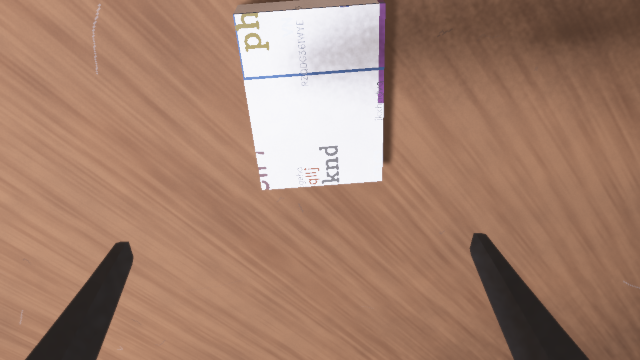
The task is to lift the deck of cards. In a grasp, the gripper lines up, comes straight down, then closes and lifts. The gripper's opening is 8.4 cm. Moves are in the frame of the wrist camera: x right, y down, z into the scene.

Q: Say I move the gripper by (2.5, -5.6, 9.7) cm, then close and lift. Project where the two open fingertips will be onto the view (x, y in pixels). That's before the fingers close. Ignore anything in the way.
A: (275, 95) and (454, 93)

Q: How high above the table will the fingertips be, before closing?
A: 0.8 cm

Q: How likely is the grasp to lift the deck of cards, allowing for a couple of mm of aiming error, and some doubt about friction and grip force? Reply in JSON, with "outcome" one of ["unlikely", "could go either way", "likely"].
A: {"outcome": "unlikely"}

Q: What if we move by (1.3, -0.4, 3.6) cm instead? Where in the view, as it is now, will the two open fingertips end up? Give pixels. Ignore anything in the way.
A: (217, 220) and (473, 214)

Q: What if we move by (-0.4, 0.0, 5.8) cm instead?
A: (186, 224) and (408, 219)

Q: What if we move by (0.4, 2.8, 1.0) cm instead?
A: (161, 349) and (473, 339)
